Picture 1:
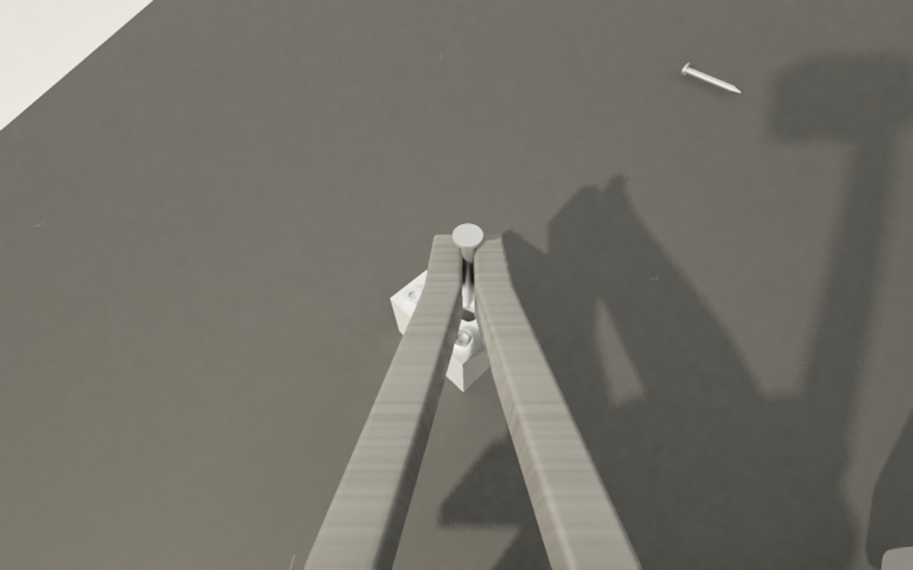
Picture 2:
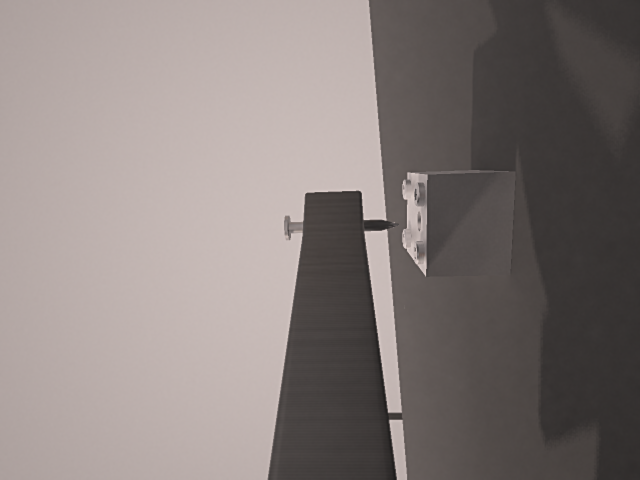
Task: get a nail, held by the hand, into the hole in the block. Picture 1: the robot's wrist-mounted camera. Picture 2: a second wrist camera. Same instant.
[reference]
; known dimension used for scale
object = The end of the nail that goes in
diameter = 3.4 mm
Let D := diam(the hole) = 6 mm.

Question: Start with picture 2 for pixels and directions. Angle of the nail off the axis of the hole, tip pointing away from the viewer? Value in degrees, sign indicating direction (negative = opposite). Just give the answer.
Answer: 0
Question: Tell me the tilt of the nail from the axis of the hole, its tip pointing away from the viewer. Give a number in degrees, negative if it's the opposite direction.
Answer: 0
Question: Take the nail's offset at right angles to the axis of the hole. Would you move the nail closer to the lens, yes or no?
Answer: No
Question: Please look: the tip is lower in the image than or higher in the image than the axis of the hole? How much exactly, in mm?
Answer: Lower, 0.9 mm
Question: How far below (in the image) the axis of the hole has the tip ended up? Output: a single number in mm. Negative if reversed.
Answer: 0.9
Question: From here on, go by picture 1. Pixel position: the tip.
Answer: (468, 306)
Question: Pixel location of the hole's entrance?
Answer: (468, 313)
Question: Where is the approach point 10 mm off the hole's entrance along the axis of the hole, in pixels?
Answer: (468, 296)
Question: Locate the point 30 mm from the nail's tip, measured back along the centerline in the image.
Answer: (467, 243)
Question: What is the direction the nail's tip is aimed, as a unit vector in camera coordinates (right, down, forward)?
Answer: [0.03, 0.57, 0.82]
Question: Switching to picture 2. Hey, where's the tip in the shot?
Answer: (398, 224)
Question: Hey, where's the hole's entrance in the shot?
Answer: (419, 221)
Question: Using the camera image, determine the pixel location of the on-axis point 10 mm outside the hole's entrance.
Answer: (384, 222)
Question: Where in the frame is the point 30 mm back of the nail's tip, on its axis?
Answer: (296, 227)
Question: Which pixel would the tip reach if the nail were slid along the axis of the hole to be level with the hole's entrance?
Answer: (419, 224)
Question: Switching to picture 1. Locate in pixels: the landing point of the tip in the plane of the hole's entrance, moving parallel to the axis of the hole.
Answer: (468, 316)
